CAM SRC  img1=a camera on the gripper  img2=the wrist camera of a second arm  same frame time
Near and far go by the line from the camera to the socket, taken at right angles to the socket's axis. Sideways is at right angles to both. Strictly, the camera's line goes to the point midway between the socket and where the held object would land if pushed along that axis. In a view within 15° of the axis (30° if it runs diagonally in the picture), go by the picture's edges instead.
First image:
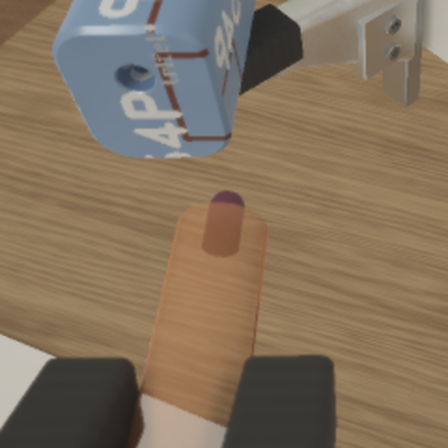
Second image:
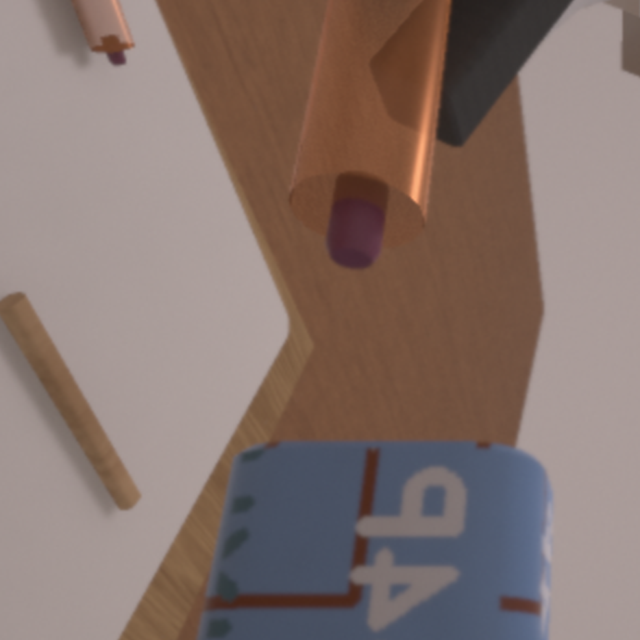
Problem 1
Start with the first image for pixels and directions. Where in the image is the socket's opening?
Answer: [135, 79]
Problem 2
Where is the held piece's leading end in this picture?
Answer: [228, 198]
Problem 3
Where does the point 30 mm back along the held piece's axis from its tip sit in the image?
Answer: [189, 427]
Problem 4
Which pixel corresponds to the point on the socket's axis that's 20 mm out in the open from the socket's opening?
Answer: [98, 191]
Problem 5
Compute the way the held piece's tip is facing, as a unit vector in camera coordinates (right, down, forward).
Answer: [-0.01, -0.75, 0.66]
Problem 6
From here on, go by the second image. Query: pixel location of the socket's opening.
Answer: [454, 474]
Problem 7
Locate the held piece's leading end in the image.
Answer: [351, 259]
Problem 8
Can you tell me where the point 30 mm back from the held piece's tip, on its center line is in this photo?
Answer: [390, 10]
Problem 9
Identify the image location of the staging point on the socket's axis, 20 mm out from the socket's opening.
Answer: [469, 294]
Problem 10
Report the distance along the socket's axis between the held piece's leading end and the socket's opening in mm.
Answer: 15.8 mm
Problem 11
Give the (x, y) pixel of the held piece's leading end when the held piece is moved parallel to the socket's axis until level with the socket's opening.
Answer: [325, 427]
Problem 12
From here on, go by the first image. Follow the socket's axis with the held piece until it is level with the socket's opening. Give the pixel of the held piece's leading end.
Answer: [242, 114]
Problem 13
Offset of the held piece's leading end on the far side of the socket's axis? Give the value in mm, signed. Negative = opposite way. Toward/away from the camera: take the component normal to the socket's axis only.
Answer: 1.8
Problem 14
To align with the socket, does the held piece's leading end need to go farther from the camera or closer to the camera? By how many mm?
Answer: Closer, 1.8 mm
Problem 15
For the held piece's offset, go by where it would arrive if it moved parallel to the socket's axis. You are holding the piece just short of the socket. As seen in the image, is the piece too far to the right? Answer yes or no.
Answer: Yes
